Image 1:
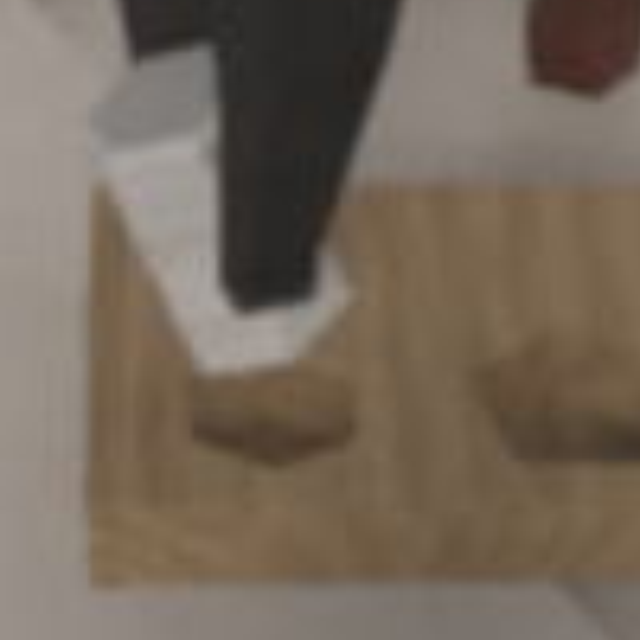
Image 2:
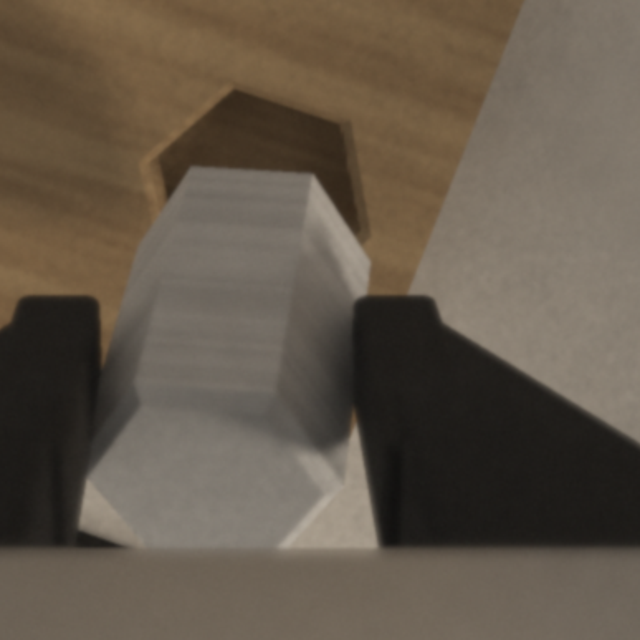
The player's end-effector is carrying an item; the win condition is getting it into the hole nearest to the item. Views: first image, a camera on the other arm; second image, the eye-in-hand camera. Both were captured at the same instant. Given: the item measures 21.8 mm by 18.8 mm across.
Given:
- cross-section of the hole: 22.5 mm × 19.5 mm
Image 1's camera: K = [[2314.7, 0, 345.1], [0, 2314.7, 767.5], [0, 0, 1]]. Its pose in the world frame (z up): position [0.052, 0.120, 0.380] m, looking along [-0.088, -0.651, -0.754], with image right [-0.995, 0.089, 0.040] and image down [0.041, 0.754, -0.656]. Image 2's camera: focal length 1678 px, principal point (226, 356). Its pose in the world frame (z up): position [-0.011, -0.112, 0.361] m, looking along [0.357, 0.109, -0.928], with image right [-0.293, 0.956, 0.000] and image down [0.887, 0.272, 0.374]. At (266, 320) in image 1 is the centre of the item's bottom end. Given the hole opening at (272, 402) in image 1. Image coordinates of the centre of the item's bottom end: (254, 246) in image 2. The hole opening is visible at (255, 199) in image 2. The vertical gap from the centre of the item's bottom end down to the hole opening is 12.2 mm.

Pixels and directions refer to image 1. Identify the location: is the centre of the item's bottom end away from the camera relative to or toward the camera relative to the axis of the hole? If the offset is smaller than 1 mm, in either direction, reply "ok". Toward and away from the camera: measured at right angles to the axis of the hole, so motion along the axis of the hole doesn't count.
ok
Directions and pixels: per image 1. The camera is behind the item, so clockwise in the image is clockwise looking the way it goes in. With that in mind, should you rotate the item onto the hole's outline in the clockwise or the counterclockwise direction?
Rotate it in the clockwise direction.
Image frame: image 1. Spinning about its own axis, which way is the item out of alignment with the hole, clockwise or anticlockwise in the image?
It's out anticlockwise.
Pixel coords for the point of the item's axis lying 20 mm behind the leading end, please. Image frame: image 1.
(203, 182)
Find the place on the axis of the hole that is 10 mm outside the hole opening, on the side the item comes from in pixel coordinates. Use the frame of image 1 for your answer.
(273, 335)
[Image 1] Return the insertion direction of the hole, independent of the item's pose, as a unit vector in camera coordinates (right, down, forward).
[-0.04, 0.66, 0.75]
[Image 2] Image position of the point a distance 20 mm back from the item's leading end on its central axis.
(225, 390)
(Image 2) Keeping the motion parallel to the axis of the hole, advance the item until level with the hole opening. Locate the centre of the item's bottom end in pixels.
(253, 207)
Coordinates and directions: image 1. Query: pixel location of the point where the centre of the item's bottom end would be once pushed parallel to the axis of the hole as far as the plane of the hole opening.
(264, 402)
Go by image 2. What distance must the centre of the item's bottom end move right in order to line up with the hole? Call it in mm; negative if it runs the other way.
+0.3
